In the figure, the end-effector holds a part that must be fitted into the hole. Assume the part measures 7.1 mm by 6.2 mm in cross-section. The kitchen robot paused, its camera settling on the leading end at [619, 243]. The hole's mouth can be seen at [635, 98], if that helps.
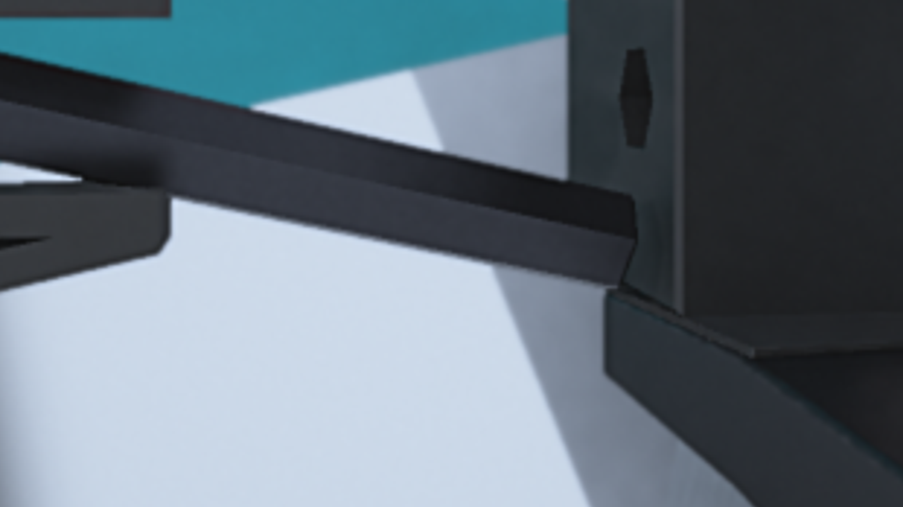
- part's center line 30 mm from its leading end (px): [175, 146]
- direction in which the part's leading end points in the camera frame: [0.95, 0.23, 0.21]
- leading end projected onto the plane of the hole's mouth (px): [651, 242]
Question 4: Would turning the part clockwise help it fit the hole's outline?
Yes.
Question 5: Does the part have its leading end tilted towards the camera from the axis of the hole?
no
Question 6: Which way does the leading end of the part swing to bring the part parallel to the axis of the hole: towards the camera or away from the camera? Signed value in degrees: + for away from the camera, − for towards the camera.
-5.5
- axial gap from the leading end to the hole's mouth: 2.2 mm
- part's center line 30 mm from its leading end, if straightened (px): [163, 251]
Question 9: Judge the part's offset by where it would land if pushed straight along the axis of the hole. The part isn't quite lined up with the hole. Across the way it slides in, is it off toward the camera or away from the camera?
toward
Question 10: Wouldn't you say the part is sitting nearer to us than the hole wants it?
Yes
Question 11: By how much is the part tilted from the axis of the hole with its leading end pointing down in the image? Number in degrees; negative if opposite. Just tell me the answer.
12.8
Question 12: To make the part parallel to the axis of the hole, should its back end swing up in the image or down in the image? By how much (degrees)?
down, 12.8°
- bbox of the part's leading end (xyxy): [602, 203, 638, 283]
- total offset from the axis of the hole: 10.2 mm
